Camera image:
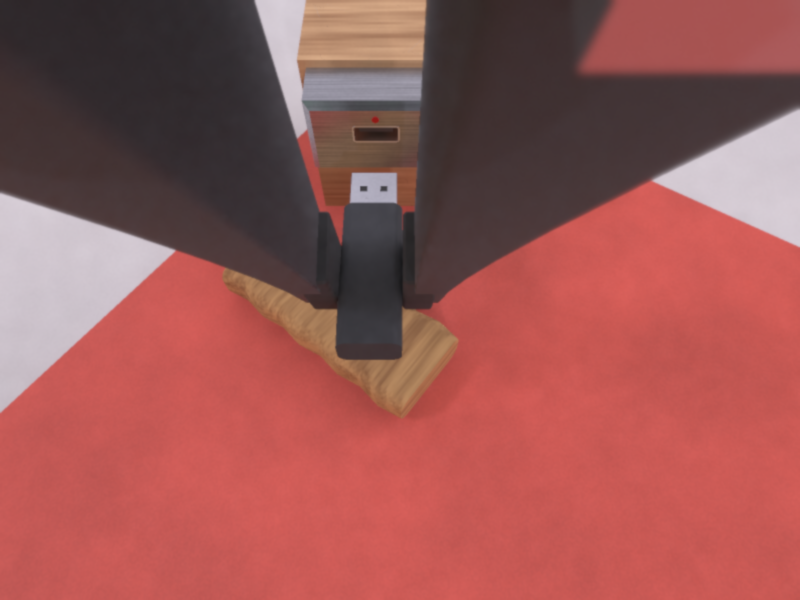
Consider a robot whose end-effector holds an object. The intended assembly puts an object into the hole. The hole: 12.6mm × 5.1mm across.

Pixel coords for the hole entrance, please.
(376, 134)
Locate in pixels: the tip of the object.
(374, 178)
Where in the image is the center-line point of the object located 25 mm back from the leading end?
(372, 255)
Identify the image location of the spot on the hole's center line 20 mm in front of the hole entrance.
(374, 188)
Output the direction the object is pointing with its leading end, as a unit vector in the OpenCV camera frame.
[0.00, -0.88, 0.48]
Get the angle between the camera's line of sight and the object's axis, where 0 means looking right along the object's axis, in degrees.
48
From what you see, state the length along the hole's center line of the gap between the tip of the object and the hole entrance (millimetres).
16.5
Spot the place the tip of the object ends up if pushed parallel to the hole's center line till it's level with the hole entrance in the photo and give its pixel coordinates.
(376, 134)
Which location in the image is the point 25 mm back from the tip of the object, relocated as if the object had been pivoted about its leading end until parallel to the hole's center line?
(372, 255)
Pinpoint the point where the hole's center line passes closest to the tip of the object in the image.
(374, 178)
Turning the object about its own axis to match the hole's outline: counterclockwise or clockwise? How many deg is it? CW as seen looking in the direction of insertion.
0°
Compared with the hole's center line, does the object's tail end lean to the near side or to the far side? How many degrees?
0°
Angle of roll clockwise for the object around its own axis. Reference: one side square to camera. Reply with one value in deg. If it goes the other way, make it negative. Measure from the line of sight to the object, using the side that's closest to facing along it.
-4
